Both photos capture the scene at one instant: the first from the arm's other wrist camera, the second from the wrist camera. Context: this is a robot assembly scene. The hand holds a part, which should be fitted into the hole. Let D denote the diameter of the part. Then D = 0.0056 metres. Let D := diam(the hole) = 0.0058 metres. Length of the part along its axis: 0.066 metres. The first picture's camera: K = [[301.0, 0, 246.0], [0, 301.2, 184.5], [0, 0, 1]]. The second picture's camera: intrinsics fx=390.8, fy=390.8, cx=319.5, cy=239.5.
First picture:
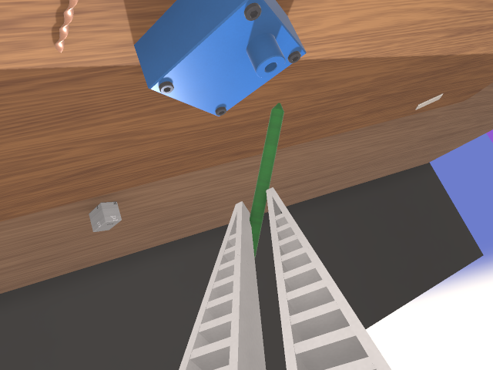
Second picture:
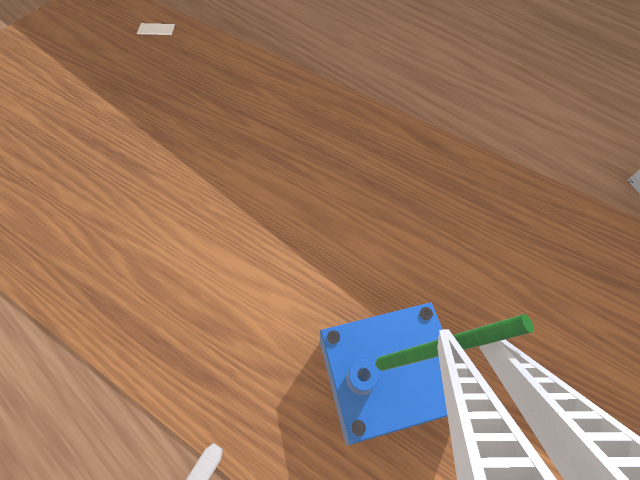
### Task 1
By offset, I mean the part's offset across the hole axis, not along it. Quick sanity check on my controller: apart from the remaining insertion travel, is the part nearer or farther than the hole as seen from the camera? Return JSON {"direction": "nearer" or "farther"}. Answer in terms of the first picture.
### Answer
{"direction": "farther"}
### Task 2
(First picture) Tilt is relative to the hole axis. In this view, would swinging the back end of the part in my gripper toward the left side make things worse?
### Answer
Yes
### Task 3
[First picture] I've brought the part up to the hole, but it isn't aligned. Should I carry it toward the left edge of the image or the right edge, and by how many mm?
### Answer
The right edge, 3.3 mm
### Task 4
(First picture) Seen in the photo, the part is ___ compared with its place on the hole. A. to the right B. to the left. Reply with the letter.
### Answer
B
